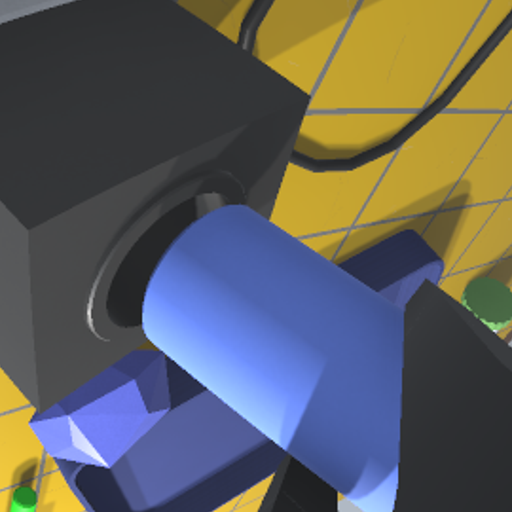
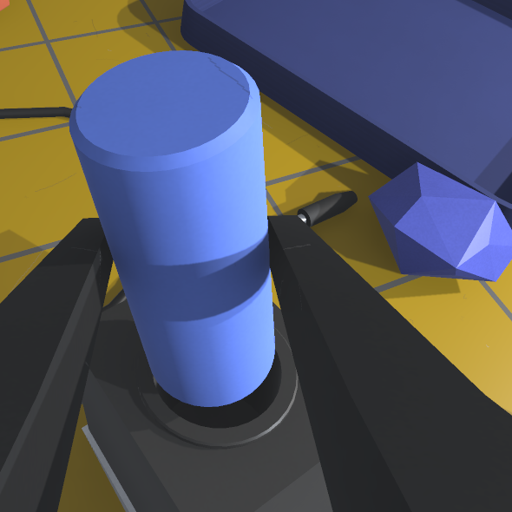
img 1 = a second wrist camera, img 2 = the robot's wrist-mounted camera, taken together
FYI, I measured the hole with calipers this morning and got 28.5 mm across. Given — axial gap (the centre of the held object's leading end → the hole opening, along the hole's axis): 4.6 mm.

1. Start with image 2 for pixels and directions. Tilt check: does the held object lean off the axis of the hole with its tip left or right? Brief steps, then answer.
Tip at (210, 348)
50 mm back along its center line: (178, 186)
If it were straight, that would be at (214, 170)
The difference has a component of 34.5 px left
At about 6.11 px/mm, that's 34.5 / 6.11 = 5.6 mm
Its rear end leans asin(5.6 / 50) = 6° that way, so its tip points right
Answer: Right
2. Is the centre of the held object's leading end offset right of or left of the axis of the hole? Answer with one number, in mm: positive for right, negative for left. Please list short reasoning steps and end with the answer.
Tip at (210, 348), hole at (216, 366)
Gap along the axis ≈ 4.6 mm
Pushed straight in, it lands at (210, 360)
Its miss has a component of 6.0 px left
Scale that way ≈ 4.51 px/mm
Offset = 6.0 / 4.51 = 1.3 mm
Answer: -1.3
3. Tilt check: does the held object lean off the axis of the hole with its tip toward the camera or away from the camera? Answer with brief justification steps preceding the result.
Tip at (210, 348)
50 mm back along its center line: (178, 186)
If it were straight, that would be at (214, 170)
The difference has a component of 14.6 px toward the camera
At about 3.88 px/mm, that's 14.6 / 3.88 = 3.8 mm
Its rear end leans asin(3.8 / 50) = 4° that way, so its tip points away from the camera
Answer: Away
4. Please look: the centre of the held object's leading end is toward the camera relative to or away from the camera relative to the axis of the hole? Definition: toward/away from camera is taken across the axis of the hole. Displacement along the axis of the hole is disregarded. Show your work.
Image 2: tip at (210, 348), hole at (216, 366)
Image 1: tip at (198, 273), hole at (172, 262)
Let g be the gap along the axis, d the offset away from image 2's camera, and s the offset to the right in image 2
s ≈ -1.3 mm
In image 2 it looks 3.7 mm out along the axis: 0.55 g + 0.84 d + 0.01 s = 3.7
In image 1 it looks 4.6 mm out along the axis: 0.9 g + 0.41 d + 0.13 s = 4.6
Solving: g = 4.7 mm, d = 1.4 mm
Answer: Away
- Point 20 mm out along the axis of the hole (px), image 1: (255, 339)
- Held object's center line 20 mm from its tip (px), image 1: (288, 339)
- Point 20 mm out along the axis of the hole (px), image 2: (218, 309)
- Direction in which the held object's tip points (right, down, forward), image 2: [0.15, 0.72, 0.68]
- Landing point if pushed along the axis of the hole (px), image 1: (180, 256)
